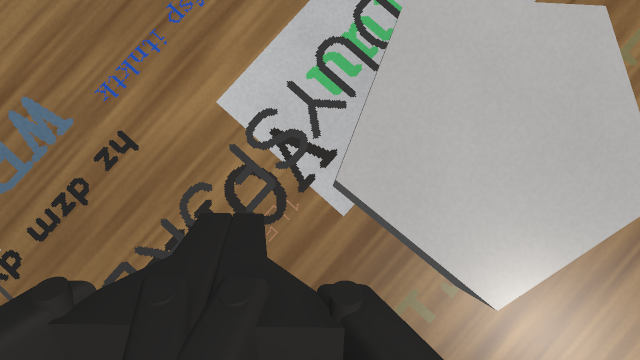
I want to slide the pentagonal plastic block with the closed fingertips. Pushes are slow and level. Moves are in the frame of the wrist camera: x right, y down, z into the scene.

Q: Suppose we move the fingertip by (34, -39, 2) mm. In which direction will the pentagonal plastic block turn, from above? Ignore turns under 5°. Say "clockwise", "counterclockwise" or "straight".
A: clockwise
